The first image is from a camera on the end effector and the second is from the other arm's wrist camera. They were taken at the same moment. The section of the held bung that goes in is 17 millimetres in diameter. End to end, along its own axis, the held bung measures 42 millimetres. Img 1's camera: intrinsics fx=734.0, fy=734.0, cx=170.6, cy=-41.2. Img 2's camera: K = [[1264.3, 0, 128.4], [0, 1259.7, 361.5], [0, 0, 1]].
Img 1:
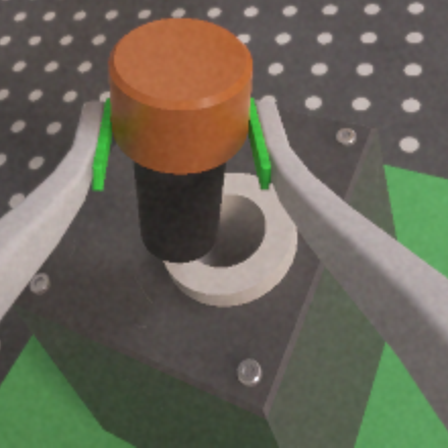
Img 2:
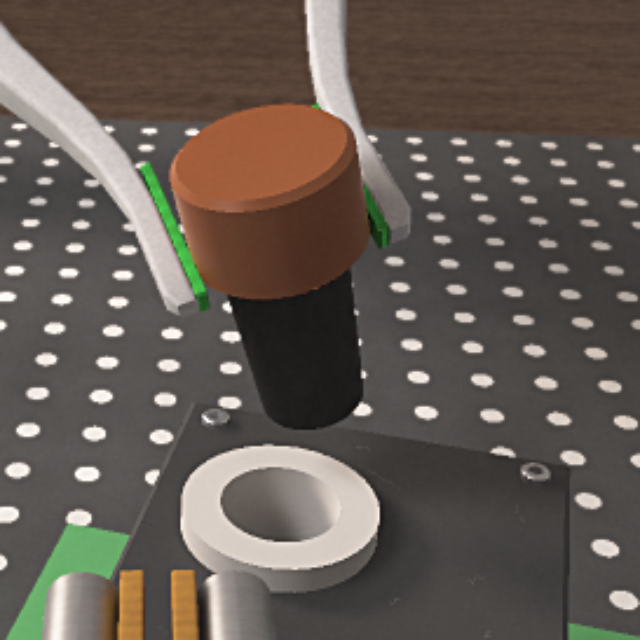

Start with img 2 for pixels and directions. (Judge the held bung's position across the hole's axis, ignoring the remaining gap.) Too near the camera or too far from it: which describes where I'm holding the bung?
Too far from it.

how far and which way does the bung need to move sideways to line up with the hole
3.2 mm left

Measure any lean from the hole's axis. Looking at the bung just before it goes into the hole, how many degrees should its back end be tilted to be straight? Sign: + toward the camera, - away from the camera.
-10°

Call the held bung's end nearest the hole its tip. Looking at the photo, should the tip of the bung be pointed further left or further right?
It should be pointed further left.

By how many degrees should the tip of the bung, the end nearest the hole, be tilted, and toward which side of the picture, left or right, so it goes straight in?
13° to the left

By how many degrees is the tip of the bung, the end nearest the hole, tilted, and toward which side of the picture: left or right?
13° to the right
